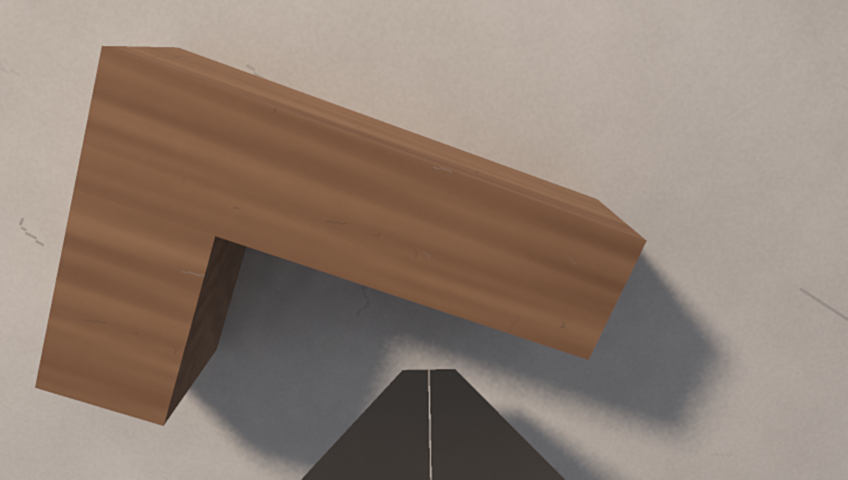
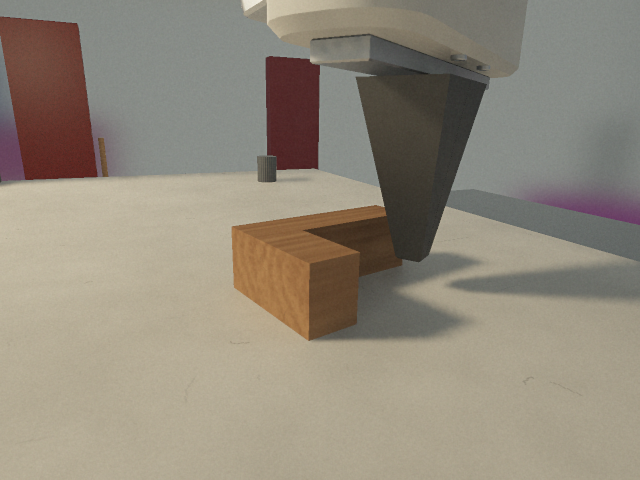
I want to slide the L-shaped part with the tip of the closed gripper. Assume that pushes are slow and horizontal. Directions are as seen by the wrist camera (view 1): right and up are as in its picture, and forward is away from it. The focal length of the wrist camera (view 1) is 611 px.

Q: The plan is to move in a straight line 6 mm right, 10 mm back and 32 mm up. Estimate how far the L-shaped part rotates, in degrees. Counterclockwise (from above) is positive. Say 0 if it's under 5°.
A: 23

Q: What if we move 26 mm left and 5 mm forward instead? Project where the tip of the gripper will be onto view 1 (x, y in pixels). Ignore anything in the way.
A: (294, 386)
